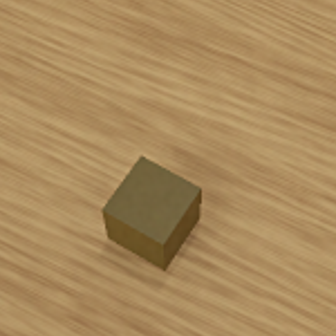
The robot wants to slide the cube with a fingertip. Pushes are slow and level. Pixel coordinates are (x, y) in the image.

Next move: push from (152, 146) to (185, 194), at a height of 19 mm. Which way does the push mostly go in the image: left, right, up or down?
down

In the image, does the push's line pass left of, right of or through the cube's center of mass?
Right of it

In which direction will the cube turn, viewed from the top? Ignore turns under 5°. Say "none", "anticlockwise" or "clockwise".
clockwise
